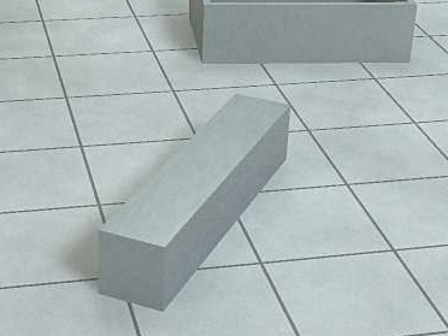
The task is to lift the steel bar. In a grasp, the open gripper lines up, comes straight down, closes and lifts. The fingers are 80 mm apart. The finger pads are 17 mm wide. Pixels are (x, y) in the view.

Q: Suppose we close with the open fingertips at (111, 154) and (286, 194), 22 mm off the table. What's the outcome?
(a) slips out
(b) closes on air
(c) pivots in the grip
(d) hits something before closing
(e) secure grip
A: e
